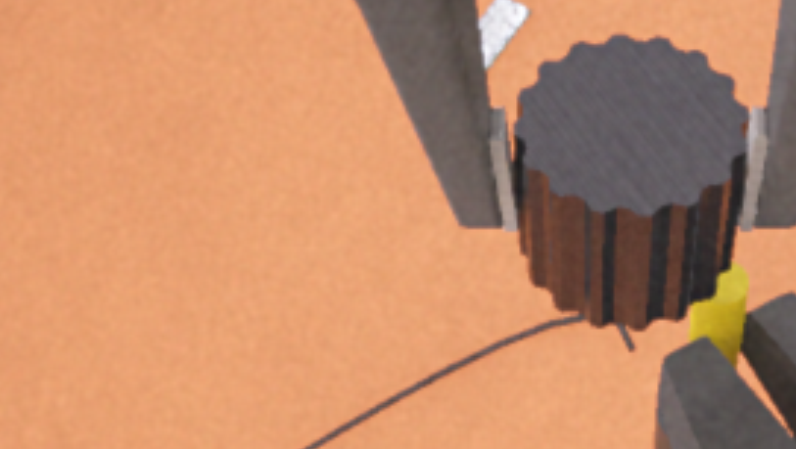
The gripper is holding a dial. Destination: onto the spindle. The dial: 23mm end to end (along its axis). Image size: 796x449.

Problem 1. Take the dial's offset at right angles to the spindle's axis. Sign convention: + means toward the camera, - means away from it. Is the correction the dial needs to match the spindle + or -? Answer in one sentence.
The correction is -.

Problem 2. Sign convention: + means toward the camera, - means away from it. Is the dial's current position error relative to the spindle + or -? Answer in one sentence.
The error is +.

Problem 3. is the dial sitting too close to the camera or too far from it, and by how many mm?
too close to the camera, 2.0 mm

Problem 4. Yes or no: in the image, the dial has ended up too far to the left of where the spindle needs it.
Yes

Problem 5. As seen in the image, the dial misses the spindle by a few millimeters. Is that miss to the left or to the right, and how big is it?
To the left, 12.2 mm

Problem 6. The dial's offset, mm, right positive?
-12.2 mm
